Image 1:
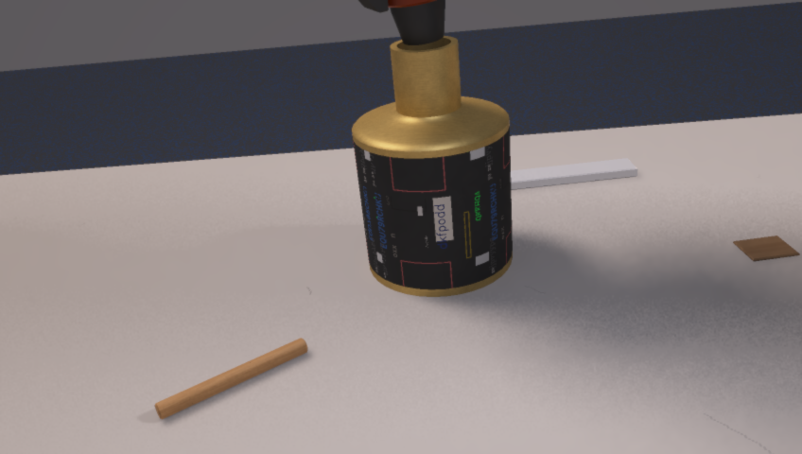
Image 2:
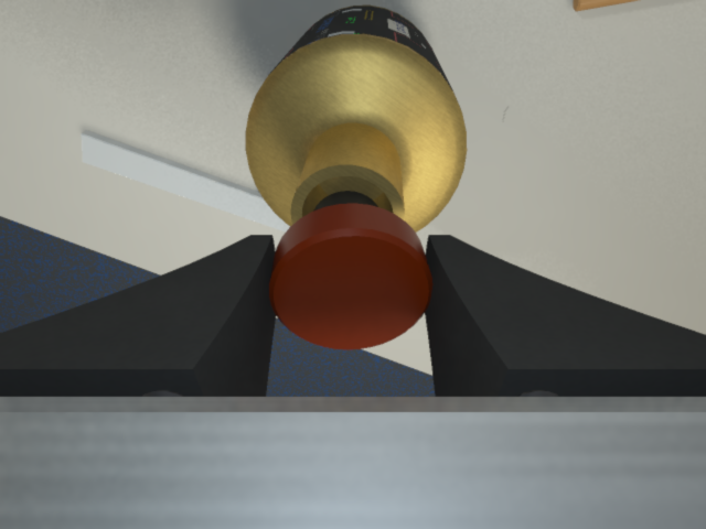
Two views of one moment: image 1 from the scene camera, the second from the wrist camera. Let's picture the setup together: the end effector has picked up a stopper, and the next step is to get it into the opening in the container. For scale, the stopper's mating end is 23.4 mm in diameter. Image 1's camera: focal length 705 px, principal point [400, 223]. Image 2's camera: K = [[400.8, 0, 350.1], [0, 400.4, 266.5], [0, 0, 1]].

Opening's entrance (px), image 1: [423, 43]
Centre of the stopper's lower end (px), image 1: [423, 38]
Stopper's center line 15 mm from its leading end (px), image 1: [417, 3]
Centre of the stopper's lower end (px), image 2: [346, 222]
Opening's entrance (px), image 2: [347, 218]
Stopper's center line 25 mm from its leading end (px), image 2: [350, 288]
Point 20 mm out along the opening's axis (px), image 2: [341, 266]
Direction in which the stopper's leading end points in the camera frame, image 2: [-0.04, -0.63, 0.78]
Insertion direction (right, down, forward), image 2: [0.06, -0.63, 0.78]
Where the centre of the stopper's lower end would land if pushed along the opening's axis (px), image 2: [347, 218]
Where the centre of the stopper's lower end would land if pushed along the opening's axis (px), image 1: [423, 43]
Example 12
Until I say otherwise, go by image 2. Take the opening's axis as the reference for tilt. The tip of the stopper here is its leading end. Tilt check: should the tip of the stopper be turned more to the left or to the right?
right
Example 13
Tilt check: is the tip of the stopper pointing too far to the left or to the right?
left
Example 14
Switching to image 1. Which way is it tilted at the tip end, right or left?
right
